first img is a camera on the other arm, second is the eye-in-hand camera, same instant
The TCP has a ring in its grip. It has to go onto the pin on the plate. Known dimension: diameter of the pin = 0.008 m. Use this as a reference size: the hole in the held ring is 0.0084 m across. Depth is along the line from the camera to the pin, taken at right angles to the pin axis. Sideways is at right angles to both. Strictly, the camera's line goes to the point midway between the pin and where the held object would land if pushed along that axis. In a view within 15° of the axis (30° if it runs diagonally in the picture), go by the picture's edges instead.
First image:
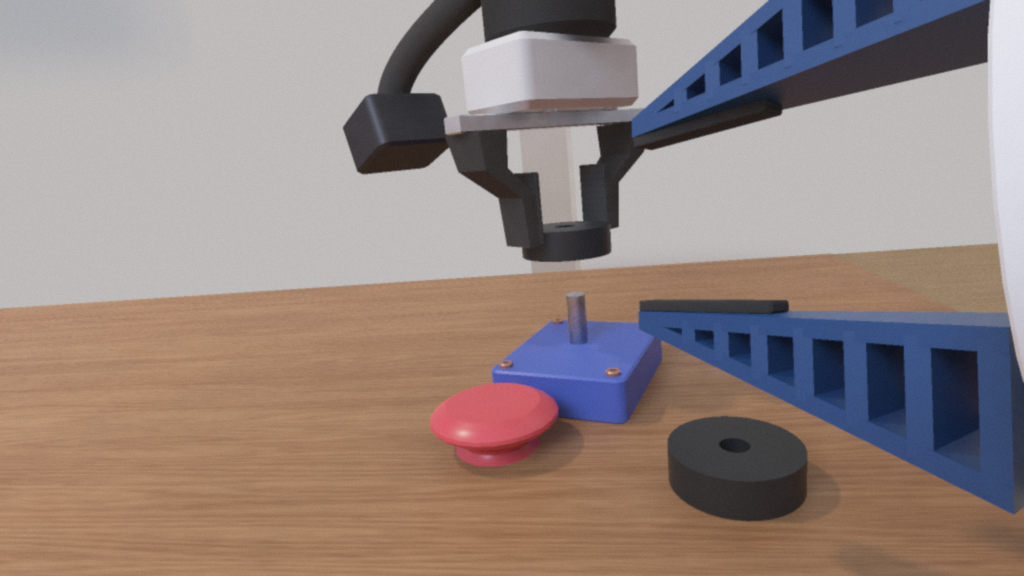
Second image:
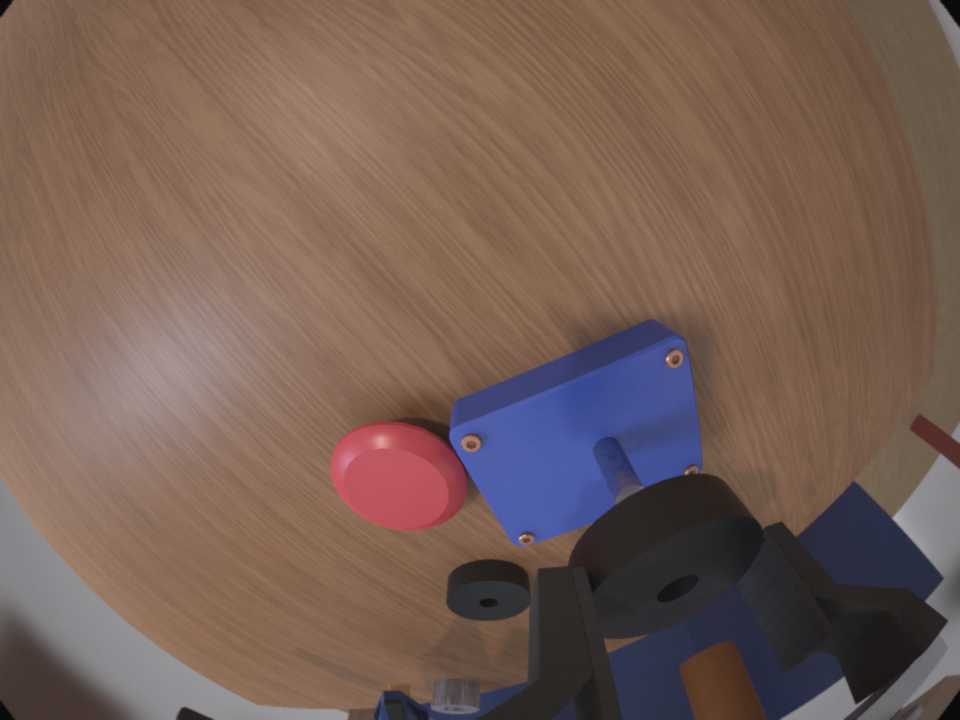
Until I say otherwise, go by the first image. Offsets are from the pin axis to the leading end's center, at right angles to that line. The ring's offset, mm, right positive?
-2.4 mm
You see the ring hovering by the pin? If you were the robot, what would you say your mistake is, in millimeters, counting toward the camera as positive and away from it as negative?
-1.0 mm
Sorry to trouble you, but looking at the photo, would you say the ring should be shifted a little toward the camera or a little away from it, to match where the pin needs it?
toward
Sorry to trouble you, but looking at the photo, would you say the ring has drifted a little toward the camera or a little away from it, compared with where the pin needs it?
away
